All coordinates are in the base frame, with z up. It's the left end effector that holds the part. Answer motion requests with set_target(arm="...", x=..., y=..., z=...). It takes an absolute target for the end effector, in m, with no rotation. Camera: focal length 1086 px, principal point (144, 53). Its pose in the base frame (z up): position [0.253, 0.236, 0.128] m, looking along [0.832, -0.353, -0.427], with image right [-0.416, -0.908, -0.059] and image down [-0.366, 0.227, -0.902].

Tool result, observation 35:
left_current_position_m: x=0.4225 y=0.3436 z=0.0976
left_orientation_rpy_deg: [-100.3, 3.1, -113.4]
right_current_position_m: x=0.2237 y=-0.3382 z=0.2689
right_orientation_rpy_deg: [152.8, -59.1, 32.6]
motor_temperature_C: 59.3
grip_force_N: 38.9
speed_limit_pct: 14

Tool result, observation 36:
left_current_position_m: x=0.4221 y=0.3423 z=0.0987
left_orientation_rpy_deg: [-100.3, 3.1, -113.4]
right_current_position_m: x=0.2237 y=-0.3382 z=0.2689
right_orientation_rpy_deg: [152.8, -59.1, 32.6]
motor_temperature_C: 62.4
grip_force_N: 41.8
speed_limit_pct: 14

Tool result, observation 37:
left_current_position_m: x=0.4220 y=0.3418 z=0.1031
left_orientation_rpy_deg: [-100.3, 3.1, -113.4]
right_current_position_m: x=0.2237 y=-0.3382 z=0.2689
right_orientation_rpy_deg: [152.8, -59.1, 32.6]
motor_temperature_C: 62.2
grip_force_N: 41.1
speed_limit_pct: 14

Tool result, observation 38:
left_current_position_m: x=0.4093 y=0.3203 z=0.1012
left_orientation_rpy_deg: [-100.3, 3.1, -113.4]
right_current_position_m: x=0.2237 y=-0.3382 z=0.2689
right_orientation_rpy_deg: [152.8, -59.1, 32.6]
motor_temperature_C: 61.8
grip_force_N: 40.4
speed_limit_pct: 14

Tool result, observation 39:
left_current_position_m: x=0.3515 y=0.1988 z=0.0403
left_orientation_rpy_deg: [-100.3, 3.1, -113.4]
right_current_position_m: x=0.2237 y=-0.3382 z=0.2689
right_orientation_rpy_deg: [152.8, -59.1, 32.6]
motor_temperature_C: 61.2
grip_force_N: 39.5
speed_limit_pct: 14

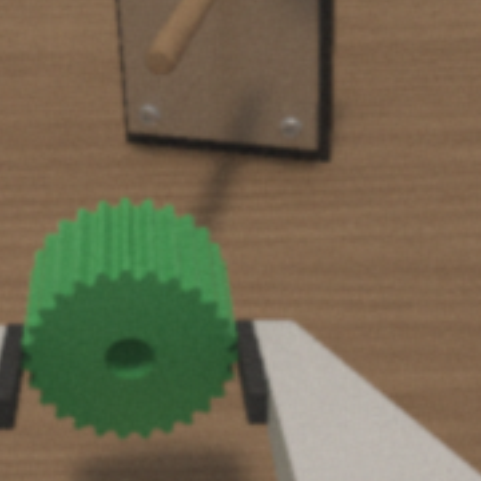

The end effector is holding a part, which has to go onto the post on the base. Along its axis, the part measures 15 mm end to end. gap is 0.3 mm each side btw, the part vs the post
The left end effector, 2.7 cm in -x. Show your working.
Now at x=0.3515 y=0.1988 z=0.0403
Move by x=-0.0270 y=0.0000 z=0.0000
x: 0.3515 - 0.0270 = 0.3245
y: 0.1988 + 0.0000 = 0.1988
z: 0.0403 + 0.0000 = 0.0403
Answer: set_target(arm="left", x=0.3245, y=0.1988, z=0.0403)

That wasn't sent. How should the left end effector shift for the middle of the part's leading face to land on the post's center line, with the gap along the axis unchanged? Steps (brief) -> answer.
Now at x=0.3515 y=0.1988 z=0.0403
Move by x=0.0054 y=0.0062 z=0.0091
x: 0.3515 + 0.0054 = 0.3569
y: 0.1988 + 0.0062 = 0.2050
z: 0.0403 + 0.0091 = 0.0494
Answer: set_target(arm="left", x=0.3569, y=0.2050, z=0.0494)
